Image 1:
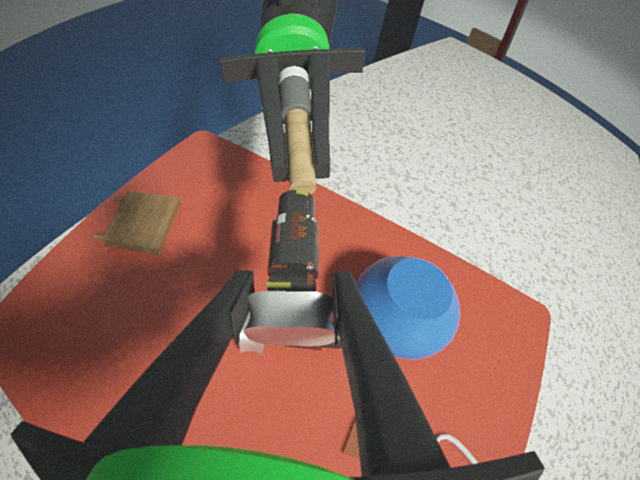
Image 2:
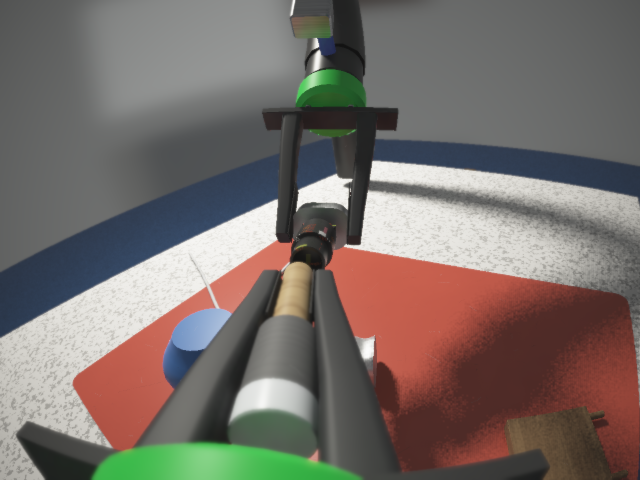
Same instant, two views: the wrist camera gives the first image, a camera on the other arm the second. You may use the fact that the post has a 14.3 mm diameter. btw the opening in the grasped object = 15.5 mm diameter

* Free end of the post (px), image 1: (302, 188)
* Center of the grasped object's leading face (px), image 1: (296, 200)
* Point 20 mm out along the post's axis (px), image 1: (305, 220)
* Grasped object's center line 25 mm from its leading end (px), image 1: (294, 242)
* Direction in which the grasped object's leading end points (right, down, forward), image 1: [0.00, -0.85, 0.52]
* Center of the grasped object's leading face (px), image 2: (307, 263)
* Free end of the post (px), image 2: (298, 275)
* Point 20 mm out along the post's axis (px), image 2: (301, 261)
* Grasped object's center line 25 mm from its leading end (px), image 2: (313, 246)
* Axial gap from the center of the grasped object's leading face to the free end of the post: 9.5 mm
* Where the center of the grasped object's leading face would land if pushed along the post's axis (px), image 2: (306, 270)
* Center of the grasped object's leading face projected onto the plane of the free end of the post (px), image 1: (295, 185)

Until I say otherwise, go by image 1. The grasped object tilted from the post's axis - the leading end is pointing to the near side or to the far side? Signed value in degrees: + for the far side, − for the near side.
3.2

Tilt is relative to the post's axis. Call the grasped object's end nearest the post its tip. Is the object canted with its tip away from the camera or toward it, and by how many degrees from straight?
Tip away from the camera, 3.2°

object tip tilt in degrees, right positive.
6.3

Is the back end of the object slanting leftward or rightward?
It slants leftward.

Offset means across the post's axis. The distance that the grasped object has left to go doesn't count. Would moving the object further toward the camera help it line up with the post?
No

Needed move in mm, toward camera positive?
-2.9 mm
